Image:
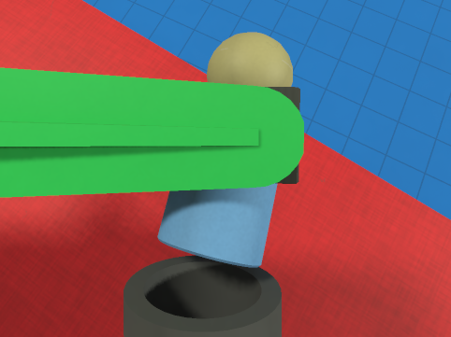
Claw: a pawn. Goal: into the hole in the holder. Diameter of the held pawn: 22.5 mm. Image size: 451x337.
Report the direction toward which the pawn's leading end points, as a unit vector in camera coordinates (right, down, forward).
[-0.24, 0.94, -0.23]
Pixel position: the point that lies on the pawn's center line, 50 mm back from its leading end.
[257, 41]
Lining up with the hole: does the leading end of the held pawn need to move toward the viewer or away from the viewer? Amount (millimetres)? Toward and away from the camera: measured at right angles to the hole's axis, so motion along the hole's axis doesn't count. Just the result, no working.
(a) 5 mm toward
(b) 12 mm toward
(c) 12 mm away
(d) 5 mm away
a
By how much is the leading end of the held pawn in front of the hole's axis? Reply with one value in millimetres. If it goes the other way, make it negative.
-5
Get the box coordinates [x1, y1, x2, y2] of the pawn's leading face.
[159, 238, 258, 267]
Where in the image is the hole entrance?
[202, 285]
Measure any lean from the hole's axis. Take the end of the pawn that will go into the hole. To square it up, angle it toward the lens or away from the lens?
Away from the lens
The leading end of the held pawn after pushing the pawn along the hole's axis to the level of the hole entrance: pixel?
[208, 273]
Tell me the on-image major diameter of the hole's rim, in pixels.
118 px
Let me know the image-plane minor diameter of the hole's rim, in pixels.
57 px
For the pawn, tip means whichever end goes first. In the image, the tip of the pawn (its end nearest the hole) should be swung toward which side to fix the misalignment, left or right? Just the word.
right
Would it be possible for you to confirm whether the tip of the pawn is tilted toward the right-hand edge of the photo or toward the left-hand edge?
It is tilted toward the left-hand edge.
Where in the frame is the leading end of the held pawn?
[208, 252]
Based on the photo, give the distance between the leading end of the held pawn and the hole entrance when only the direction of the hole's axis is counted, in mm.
5 mm
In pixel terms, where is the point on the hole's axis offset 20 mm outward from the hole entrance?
[202, 186]
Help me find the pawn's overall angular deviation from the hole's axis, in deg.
21°
